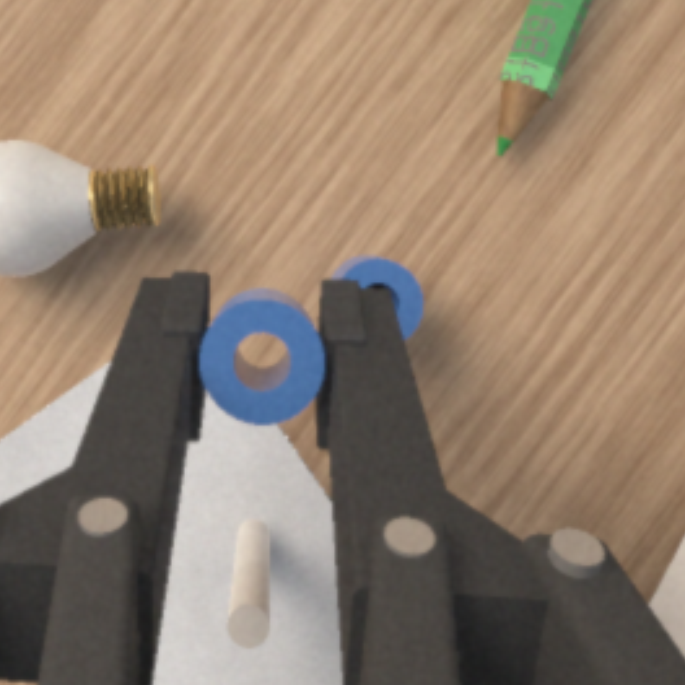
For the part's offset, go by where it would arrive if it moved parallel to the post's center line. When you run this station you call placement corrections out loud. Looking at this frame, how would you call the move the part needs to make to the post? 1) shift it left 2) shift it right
1
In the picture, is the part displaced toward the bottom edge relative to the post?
No
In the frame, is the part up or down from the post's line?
It's up from the line in the frame.
